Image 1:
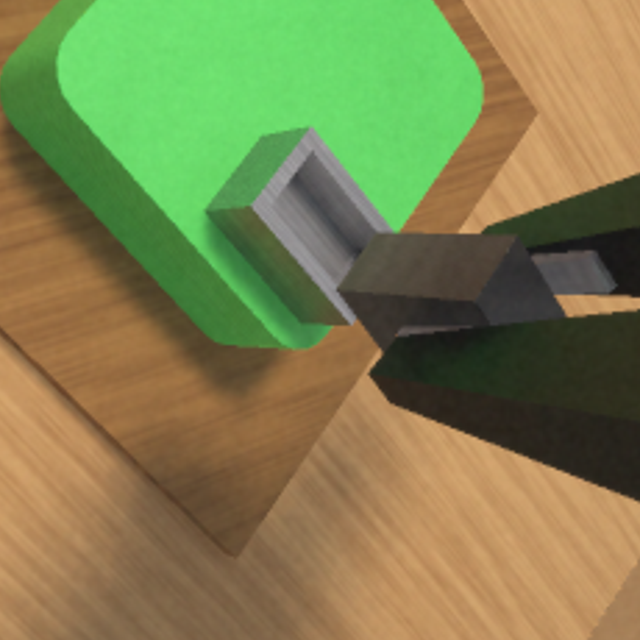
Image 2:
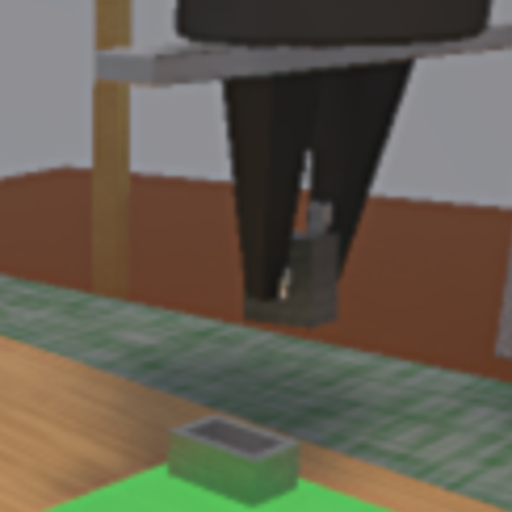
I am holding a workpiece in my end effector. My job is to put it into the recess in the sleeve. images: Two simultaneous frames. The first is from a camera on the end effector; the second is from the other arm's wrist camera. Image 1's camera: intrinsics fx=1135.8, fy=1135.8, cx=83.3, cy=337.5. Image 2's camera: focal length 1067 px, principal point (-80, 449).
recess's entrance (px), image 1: (332, 227)
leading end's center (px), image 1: (393, 312)
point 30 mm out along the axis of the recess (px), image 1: (478, 216)
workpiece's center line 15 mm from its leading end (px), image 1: (485, 321)
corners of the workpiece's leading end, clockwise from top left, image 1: (376, 231), (446, 333), (409, 389), (335, 289)
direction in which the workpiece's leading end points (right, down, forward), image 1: [-0.54, -0.10, 0.84]
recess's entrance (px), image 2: (234, 436)
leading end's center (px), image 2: (289, 320)
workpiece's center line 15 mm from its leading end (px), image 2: (289, 262)
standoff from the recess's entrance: 27.3 mm
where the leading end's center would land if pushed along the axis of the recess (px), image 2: (282, 419)
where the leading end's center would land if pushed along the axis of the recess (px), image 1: (267, 309)

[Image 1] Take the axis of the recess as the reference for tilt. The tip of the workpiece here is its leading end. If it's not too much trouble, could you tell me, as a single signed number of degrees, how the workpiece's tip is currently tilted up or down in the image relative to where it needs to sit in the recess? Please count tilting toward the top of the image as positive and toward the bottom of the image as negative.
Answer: +3.6°

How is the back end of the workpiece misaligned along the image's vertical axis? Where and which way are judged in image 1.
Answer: Tilted down

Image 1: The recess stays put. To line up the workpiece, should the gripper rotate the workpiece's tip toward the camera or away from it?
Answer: Rotate the tip 3.7° away from the camera.

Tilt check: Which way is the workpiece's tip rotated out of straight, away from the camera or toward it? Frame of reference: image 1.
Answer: The tip is rotated 3.7° toward the camera.

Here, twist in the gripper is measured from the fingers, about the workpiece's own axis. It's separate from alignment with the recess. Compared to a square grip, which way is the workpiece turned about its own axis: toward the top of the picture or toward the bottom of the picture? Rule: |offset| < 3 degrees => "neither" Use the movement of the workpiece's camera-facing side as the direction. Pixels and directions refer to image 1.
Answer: down

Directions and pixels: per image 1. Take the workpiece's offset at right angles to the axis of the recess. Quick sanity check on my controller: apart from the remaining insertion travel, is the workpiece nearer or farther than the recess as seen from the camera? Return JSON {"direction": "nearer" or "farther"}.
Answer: {"direction": "nearer"}

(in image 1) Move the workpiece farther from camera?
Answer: Yes
